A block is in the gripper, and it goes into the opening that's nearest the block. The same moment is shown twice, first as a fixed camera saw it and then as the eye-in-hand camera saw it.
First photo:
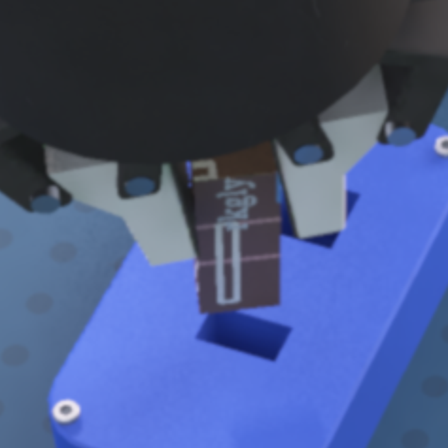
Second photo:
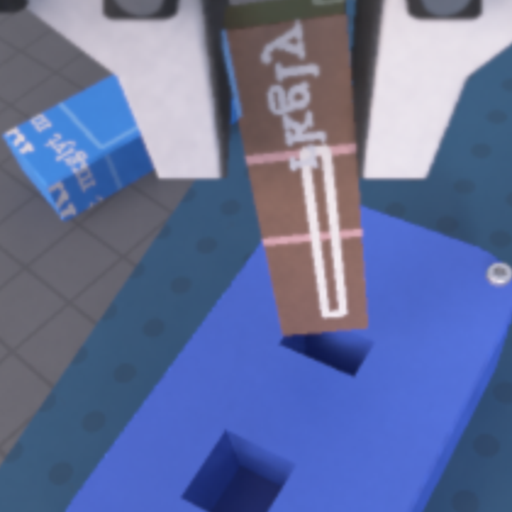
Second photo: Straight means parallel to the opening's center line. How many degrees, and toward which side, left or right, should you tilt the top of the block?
2.1 degrees, right
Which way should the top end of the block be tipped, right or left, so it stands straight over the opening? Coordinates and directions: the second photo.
It should be tipped right.
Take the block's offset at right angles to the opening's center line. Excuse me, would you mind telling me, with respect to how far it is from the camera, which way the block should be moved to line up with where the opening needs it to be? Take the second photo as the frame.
Farther from the camera
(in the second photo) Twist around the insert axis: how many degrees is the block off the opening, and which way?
30.0°, counterclockwise
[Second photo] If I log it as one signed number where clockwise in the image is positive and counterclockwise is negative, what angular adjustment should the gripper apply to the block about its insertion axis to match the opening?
30.0°
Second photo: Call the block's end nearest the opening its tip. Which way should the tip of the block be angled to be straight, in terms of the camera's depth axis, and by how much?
Away from the camera, 11.8°
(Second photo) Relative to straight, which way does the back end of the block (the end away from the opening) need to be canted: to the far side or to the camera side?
Camera side
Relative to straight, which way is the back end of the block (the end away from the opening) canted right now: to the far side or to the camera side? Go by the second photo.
Far side
